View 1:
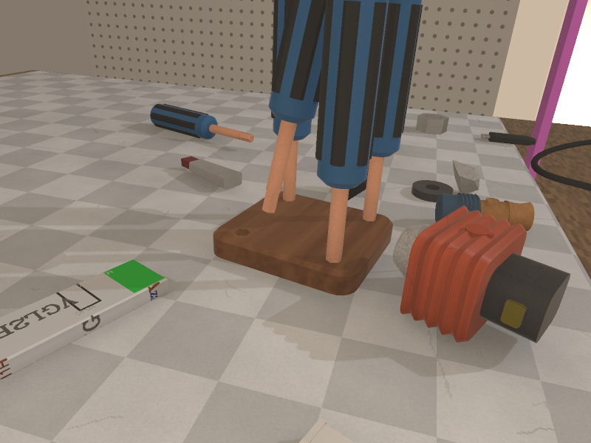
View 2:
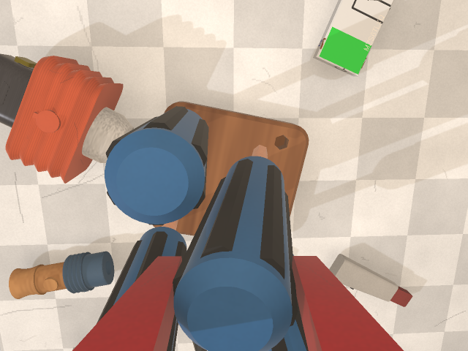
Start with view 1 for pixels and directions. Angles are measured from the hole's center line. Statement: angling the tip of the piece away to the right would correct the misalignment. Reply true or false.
true

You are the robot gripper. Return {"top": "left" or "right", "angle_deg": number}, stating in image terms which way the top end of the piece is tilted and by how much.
{"top": "right", "angle_deg": 11}

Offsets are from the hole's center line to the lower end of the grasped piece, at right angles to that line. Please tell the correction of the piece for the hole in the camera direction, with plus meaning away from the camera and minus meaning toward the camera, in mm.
+2 mm

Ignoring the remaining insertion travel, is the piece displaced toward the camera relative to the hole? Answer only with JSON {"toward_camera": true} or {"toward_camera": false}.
{"toward_camera": true}

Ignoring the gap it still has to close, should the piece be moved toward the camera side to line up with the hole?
No

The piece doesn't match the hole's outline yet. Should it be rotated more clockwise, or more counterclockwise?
It should be rotated more clockwise.

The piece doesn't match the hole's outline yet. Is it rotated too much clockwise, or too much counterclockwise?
It's rotated too much counterclockwise.

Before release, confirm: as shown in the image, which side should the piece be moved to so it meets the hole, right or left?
Left

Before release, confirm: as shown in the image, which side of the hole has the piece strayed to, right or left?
Right
